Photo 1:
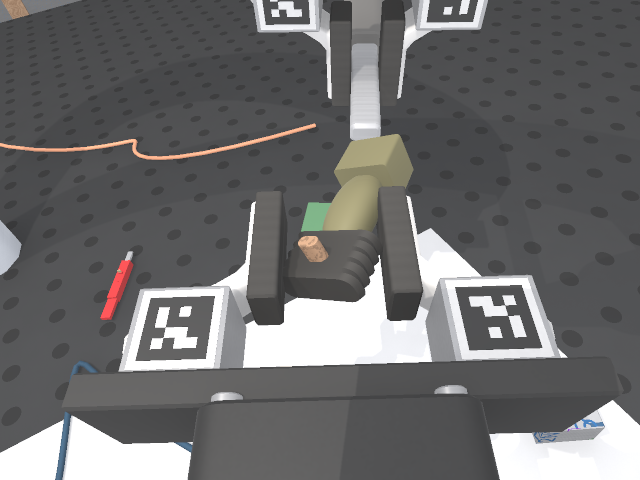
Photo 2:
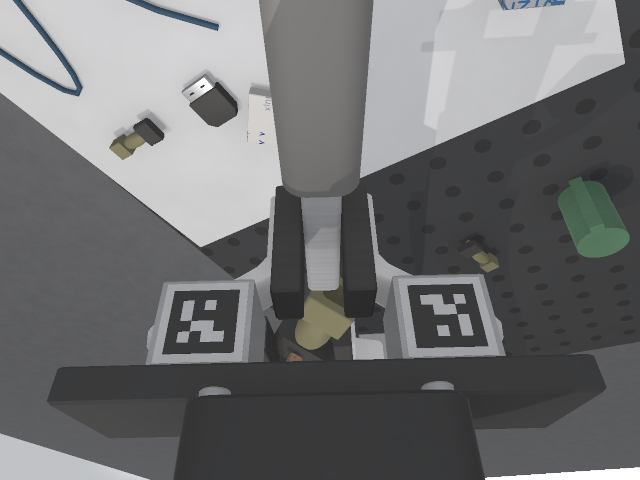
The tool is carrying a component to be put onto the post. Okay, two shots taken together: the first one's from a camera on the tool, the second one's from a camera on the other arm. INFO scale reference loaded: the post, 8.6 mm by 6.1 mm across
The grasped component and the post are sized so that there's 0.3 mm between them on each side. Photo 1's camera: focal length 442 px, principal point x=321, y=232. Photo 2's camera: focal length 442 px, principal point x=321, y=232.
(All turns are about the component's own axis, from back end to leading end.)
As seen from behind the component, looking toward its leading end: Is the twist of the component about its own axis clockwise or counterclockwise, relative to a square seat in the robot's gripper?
Counterclockwise
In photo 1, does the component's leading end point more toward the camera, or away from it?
Away
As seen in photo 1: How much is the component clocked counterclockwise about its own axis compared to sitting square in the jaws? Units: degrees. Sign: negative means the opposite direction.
25.0
